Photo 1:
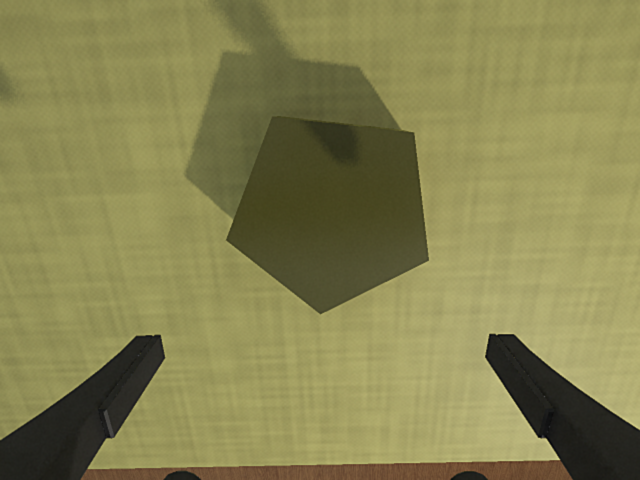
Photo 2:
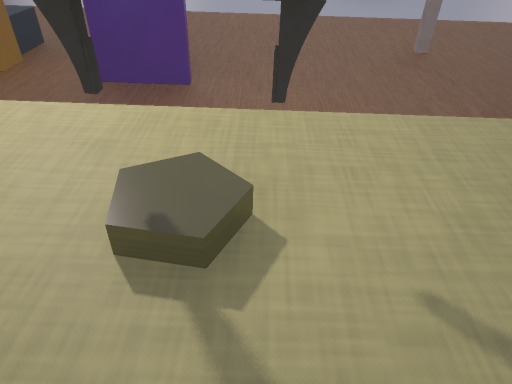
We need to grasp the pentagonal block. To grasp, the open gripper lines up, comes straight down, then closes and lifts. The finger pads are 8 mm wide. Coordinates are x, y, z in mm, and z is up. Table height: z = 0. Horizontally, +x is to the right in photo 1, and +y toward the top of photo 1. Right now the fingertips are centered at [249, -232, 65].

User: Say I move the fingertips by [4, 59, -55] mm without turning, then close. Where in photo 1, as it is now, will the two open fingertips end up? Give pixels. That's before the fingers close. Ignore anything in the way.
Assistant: [211, 120] and [456, 118]

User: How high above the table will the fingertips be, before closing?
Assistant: 10 mm

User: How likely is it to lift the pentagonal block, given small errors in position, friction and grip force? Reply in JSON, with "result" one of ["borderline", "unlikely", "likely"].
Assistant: {"result": "unlikely"}

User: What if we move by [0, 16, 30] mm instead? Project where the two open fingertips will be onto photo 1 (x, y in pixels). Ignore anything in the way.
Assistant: [82, 376] and [571, 375]

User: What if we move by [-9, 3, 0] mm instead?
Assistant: [130, 336] and [455, 335]

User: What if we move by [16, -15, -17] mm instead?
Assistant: [239, 351] and [506, 350]

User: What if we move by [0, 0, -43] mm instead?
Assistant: [210, 277] and [438, 276]
